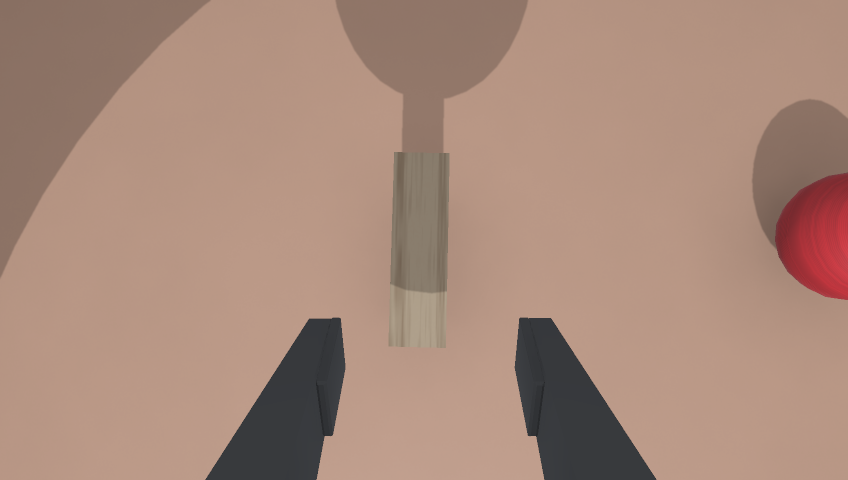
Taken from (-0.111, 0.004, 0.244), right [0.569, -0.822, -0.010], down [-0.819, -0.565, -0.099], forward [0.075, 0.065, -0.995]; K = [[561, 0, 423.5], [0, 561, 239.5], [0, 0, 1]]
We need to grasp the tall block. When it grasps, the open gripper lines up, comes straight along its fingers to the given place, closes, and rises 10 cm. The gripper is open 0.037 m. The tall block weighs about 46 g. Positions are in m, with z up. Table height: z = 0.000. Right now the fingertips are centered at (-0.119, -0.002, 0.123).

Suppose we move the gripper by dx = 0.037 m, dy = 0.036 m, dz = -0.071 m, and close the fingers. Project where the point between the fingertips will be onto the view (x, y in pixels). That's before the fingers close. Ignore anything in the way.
(404, 178)

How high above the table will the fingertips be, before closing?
0.052 m

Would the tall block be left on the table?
No
